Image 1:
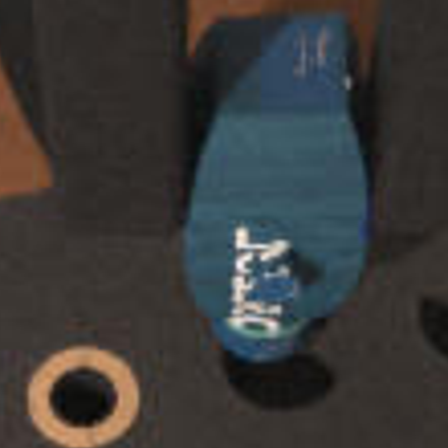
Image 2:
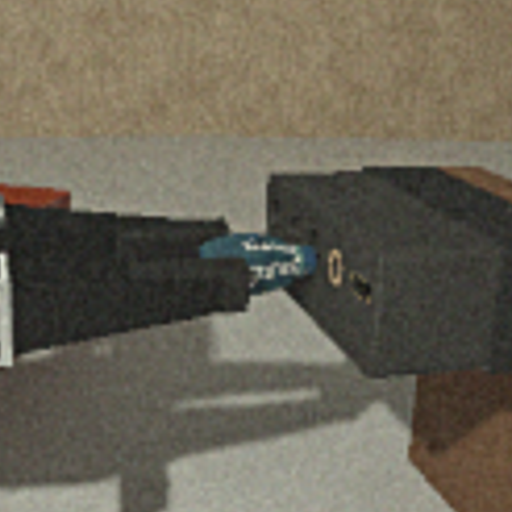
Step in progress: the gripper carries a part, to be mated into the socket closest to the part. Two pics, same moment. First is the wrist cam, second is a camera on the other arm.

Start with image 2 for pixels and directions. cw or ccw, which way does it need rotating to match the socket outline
ccw
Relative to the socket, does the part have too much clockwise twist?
Yes.
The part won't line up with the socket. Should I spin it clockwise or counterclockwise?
Spin it 12° counterclockwise.
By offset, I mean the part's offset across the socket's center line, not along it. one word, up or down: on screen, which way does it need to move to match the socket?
up
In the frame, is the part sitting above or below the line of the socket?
Below
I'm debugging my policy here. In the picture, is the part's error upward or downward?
Downward
